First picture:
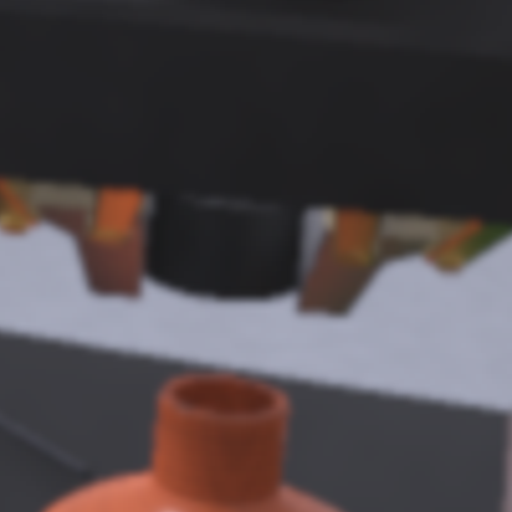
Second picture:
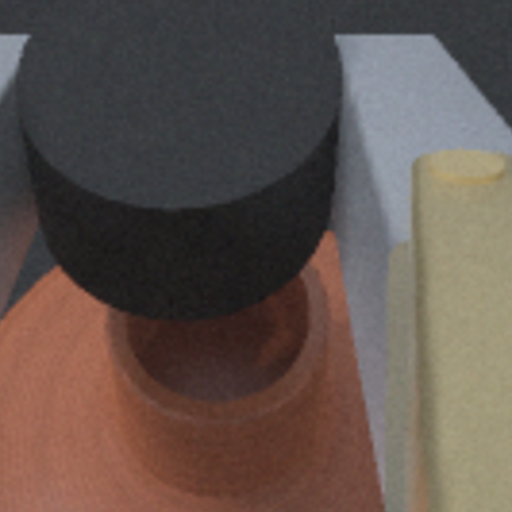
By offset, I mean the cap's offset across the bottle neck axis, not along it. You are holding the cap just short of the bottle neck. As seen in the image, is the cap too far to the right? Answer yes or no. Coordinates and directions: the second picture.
No
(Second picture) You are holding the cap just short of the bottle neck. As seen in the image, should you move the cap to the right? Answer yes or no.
Yes
